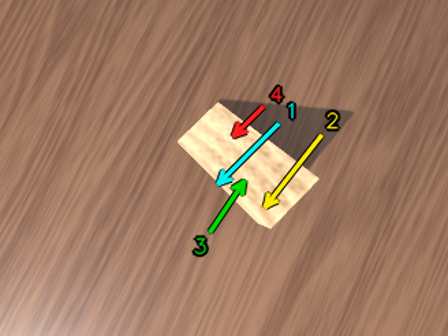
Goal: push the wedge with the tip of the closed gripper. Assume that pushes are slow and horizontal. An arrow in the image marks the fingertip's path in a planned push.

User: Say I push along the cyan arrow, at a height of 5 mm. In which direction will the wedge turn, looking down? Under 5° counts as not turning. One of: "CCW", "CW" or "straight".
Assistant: CCW
